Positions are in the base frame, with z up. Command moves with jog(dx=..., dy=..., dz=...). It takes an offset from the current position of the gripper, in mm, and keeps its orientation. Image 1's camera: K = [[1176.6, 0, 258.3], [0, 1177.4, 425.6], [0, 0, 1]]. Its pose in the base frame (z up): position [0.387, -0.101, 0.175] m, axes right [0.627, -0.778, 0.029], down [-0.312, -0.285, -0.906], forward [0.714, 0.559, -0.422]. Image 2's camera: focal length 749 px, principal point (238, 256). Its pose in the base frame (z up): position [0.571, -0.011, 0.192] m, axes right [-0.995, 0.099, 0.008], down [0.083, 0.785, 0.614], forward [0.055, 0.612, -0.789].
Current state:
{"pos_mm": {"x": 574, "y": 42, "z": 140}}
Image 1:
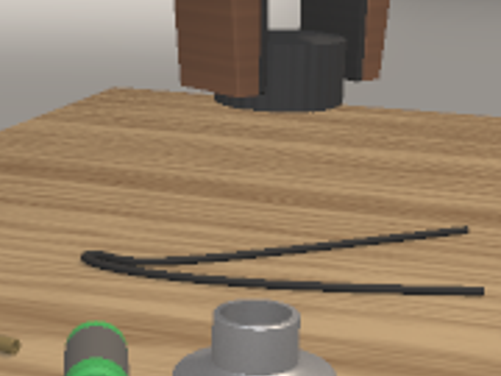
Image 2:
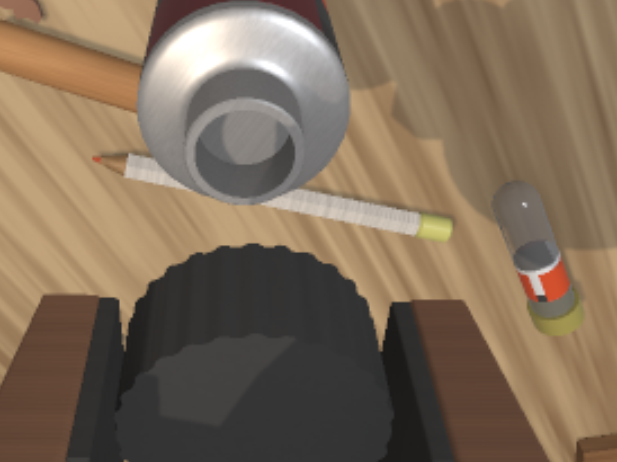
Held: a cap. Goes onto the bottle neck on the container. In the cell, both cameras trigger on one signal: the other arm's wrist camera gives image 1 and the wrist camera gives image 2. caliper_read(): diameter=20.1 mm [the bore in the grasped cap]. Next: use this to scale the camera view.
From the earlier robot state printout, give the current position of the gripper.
{"x": 574, "y": 42, "z": 140}

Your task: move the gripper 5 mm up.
jog(dx=0, dy=0, dz=5)
